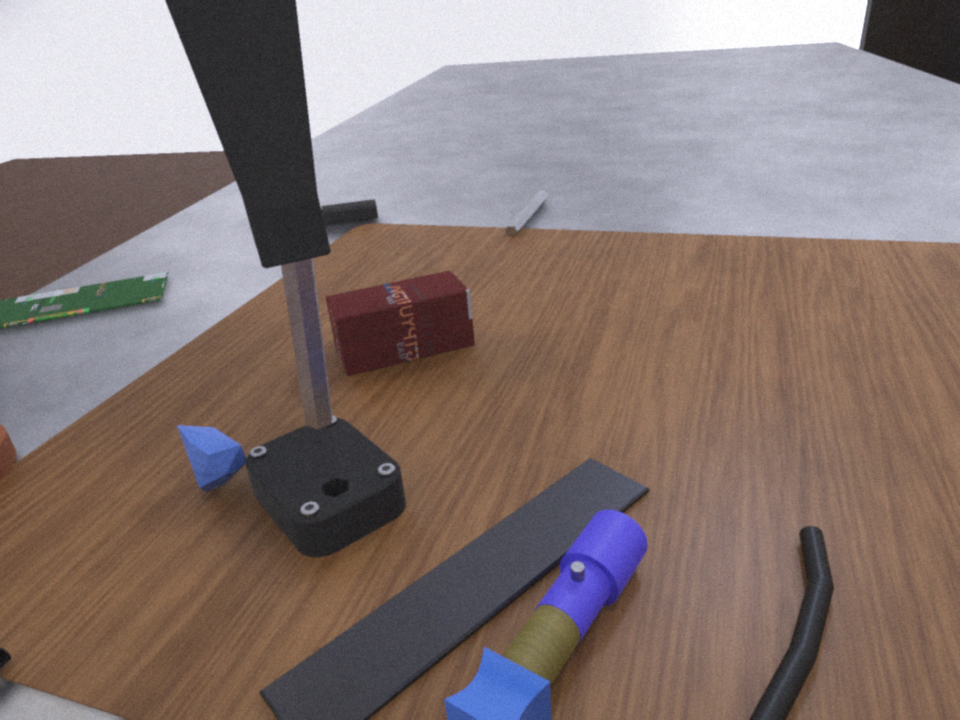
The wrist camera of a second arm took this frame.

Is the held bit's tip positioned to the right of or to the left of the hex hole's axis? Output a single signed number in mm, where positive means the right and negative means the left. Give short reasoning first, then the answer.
Bottom at (319, 421), hex hole at (335, 487)
Gap along the axis ≈ 22.1 mm
Pushed straight in, it lands at (332, 481)
Its miss has a component of 1.1 px to the left
Scale that way ≈ 3.38 px/mm
Offset = 1.1 / 3.38 = 0.3 mm
Answer: -0.3

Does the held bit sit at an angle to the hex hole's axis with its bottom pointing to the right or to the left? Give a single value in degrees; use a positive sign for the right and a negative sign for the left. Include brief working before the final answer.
Bottom at (319, 421)
50 mm back along its center line: (297, 267)
If it were straight, that would be at (282, 259)
The difference has a component of 12.8 px to the right
At about 4.08 px/mm, that's 12.8 / 4.08 = 3.1 mm
Its top leans asin(3.1 / 50) = 4° that way, so its bottom points to the left
Answer: -4

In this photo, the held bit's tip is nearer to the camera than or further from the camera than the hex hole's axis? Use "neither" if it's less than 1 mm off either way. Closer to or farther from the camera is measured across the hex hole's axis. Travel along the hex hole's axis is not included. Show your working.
Bottom at (319, 421), hex hole at (335, 487)
Gap along the axis ≈ 22.1 mm
Pushed straight in, it lands at (332, 481)
Its miss has a component of 6.9 px further from the camera
Scale that way ≈ 2.0 px/mm
Offset = 6.9 / 2.0 = 3.4 mm
Answer: further

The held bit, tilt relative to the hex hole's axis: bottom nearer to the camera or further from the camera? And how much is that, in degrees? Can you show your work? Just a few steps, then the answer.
Bottom at (319, 421)
50 mm back along its center line: (297, 267)
If it were straight, that would be at (282, 259)
The difference has a component of 8.7 px nearer to the camera
At about 1.31 px/mm, that's 8.7 / 1.31 = 6.6 mm
Its top leans asin(6.6 / 50) = 8° that way, so its bottom points further from the camera
Answer: further, 8°
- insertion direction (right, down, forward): [0.07, 0.87, 0.48]
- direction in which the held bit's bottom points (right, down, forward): [-0.03, 0.82, 0.58]
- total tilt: 8°
